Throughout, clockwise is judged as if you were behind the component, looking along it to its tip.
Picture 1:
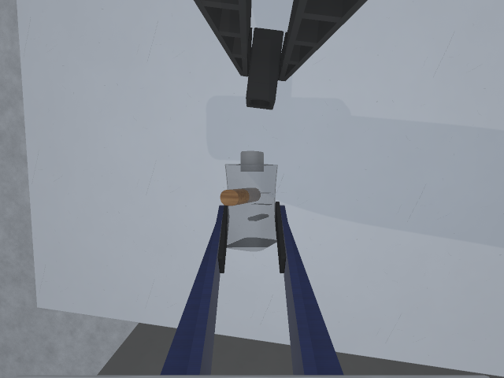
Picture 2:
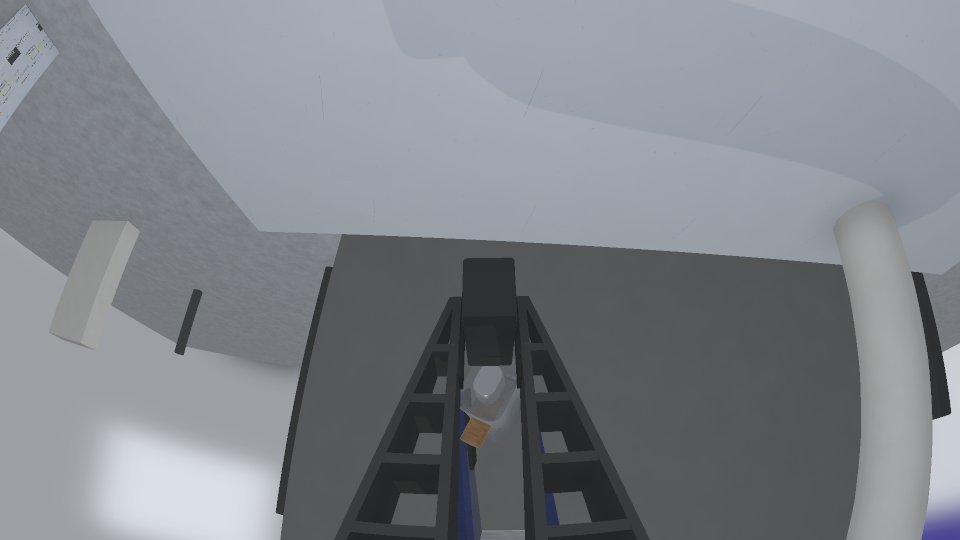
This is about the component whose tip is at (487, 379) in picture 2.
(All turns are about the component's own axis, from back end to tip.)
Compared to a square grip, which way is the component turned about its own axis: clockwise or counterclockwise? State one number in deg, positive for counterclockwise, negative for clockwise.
27
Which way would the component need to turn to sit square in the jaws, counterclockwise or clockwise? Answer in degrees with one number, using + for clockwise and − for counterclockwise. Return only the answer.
27
